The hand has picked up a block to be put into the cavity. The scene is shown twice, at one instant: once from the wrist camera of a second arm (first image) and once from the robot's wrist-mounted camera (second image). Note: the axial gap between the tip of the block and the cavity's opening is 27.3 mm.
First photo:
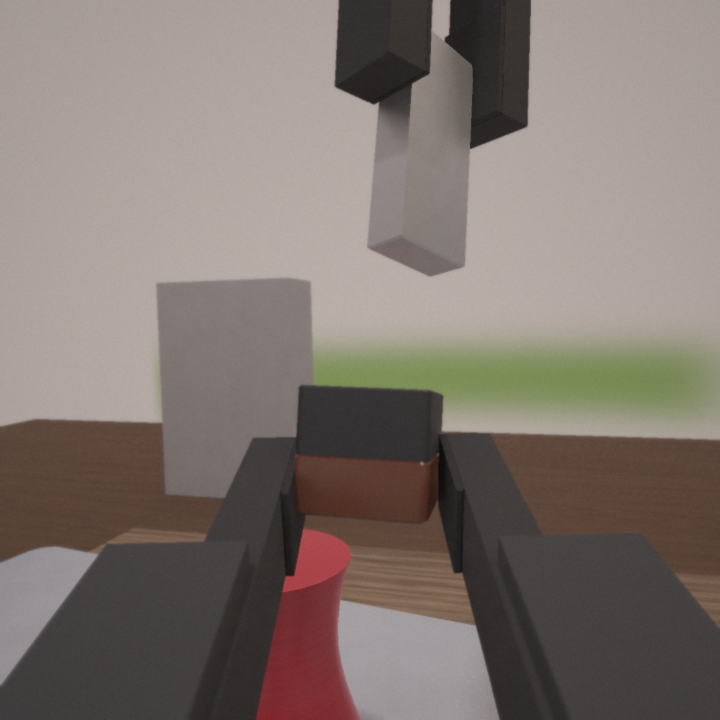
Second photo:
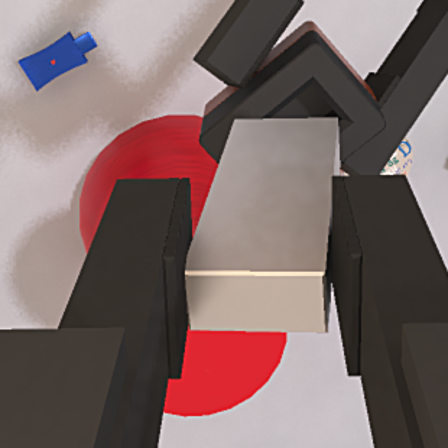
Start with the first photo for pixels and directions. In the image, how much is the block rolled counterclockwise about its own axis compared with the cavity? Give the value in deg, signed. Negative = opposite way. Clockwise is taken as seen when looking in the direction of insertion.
-37
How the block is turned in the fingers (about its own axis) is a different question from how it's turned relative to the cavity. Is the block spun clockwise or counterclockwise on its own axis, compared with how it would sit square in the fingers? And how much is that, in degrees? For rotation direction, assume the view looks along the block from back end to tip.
counterclockwise, 3 degrees
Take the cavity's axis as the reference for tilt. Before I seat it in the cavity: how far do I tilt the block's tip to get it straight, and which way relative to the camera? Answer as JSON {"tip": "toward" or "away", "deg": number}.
{"tip": "away", "deg": 9}
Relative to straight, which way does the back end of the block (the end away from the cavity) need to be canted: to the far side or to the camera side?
Camera side
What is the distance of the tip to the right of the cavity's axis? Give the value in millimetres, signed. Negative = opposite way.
+6.9
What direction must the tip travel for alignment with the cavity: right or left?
left
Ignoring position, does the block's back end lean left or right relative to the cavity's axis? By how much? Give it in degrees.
right, 1 degree
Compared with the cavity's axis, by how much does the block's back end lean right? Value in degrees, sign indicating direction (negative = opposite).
+1
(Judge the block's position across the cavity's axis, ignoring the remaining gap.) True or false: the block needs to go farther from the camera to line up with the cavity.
True
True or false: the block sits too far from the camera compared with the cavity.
False
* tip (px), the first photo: x=416, y=258
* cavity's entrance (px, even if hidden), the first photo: x=378, y=389
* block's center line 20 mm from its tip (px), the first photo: x=422, y=171
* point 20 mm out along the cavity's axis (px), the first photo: x=382, y=296
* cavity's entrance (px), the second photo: x=292, y=132
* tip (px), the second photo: x=287, y=141
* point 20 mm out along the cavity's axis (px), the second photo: x=296, y=166
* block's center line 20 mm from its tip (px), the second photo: x=277, y=193
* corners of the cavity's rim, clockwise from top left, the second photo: x=242, y=143, x=312, y=87, x=342, y=121, x=273, y=177
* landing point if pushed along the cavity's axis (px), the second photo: x=283, y=98
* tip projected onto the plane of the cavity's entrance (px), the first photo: x=411, y=390
